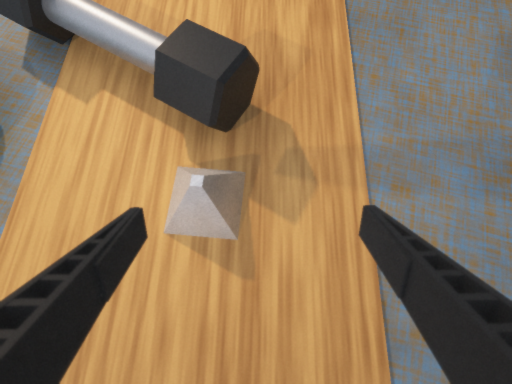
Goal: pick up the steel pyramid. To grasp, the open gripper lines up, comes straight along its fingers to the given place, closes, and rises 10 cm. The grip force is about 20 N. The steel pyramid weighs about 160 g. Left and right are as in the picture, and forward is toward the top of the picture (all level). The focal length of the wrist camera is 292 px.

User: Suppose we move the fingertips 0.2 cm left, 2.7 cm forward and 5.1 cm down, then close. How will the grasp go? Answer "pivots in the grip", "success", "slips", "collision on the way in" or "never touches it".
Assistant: collision on the way in
